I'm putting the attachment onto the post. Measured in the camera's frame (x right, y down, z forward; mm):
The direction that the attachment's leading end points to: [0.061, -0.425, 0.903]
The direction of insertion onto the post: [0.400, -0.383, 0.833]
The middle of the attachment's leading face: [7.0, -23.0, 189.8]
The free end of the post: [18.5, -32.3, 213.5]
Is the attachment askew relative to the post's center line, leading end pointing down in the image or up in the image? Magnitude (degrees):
up, 0.5 degrees

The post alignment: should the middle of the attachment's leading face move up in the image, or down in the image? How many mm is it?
down, 1 mm

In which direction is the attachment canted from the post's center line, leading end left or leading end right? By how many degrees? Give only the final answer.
left, 20.1 degrees
